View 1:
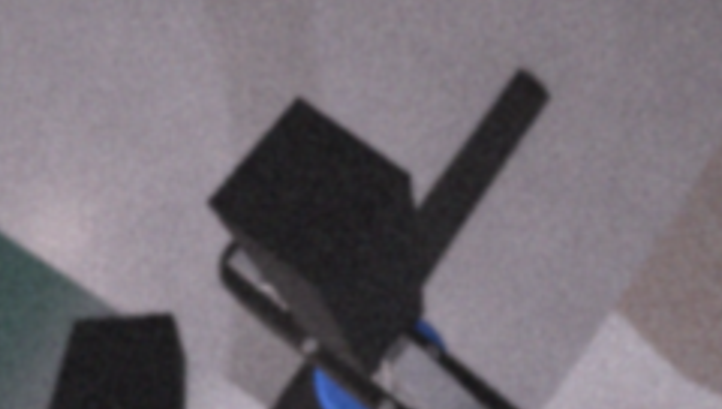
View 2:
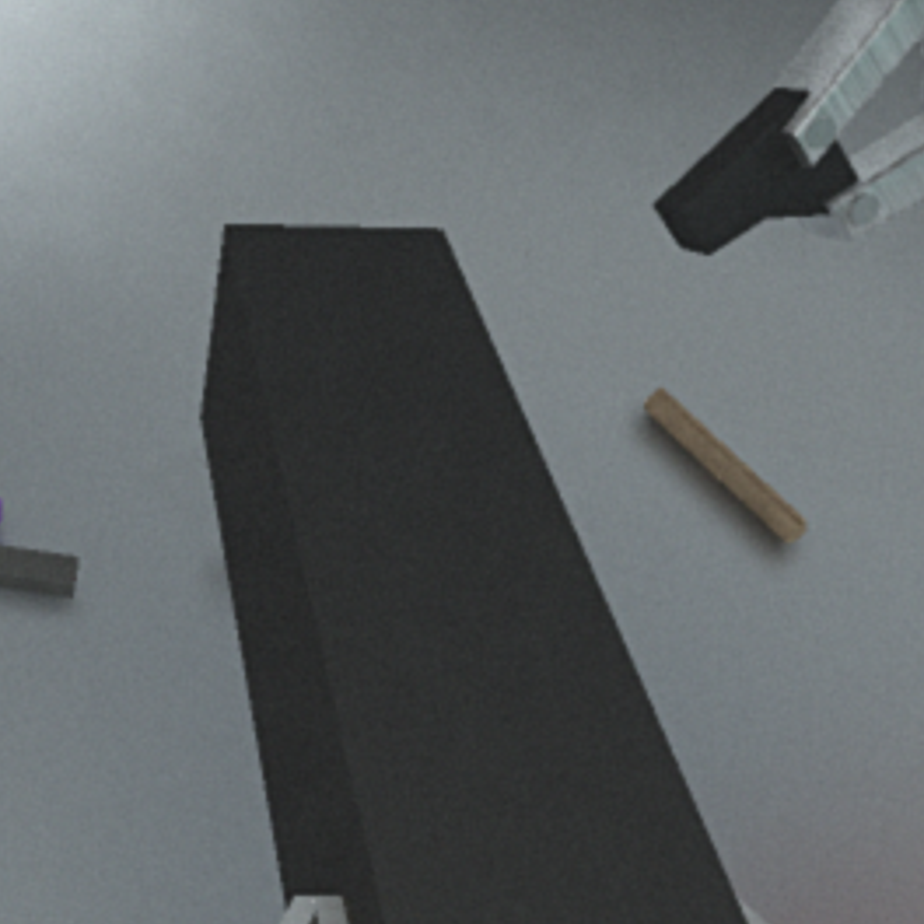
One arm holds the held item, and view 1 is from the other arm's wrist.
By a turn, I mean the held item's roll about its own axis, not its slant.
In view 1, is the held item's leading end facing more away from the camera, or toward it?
toward
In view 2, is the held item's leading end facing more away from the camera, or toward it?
away
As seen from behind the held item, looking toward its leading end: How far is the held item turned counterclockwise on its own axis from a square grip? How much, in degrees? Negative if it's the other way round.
0.0
